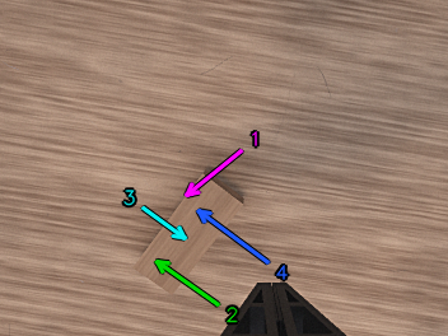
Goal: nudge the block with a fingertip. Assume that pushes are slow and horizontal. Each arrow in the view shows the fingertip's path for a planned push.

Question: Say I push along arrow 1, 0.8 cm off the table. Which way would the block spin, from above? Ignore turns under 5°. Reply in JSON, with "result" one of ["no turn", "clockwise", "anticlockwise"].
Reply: {"result": "anticlockwise"}
